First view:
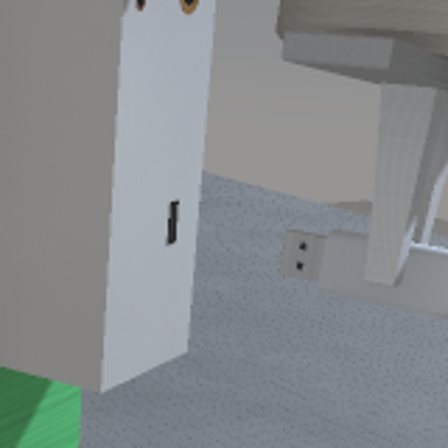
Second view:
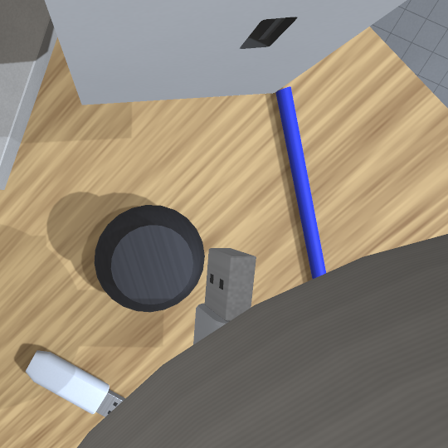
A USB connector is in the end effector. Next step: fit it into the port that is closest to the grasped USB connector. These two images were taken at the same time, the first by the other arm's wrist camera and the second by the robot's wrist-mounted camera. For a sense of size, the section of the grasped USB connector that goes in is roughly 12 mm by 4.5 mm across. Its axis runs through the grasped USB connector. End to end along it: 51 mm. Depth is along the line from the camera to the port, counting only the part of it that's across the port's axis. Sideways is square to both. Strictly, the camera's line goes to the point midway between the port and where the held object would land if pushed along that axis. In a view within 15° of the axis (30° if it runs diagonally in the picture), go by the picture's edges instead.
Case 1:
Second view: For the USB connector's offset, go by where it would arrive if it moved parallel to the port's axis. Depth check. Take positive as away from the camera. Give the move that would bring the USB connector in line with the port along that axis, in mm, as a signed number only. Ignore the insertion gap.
-1.3

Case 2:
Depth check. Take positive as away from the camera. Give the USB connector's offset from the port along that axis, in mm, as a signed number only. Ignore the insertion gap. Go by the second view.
+1.3

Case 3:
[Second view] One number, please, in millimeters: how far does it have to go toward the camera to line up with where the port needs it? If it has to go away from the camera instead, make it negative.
+1.3 mm

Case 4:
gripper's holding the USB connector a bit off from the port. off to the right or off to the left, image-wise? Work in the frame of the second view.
to the left

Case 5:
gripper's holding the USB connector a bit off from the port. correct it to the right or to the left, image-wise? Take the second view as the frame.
to the right
